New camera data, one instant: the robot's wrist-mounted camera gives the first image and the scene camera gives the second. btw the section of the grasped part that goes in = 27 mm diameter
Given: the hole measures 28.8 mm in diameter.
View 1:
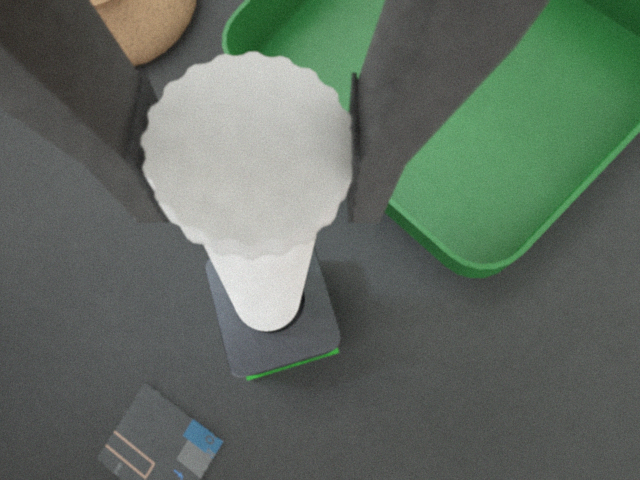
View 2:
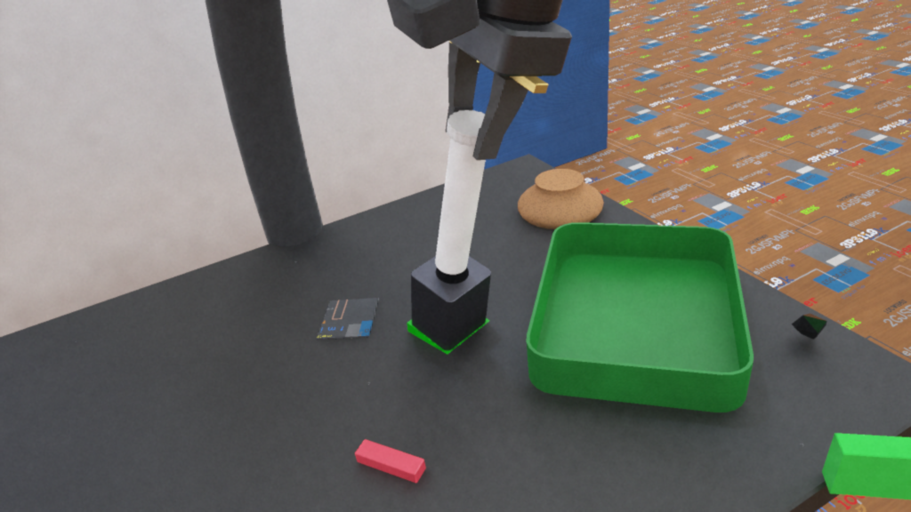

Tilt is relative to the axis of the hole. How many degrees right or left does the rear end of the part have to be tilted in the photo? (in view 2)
4° left.
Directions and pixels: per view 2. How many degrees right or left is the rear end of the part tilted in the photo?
4° right.
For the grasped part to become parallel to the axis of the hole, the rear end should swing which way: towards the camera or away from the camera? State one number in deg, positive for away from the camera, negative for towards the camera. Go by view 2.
1
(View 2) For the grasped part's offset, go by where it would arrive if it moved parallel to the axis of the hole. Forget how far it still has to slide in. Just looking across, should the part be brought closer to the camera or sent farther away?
closer
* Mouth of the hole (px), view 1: (272, 299)
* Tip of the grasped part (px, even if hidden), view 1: (267, 298)
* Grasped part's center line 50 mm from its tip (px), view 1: (264, 270)
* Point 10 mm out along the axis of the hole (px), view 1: (270, 296)
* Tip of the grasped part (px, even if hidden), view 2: (451, 263)
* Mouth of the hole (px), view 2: (452, 272)
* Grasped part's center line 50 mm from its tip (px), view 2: (457, 218)
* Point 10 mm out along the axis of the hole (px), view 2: (452, 263)
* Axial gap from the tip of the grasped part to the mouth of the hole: 9 mm
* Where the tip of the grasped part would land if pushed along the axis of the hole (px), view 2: (450, 271)
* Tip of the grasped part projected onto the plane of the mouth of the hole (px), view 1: (268, 301)
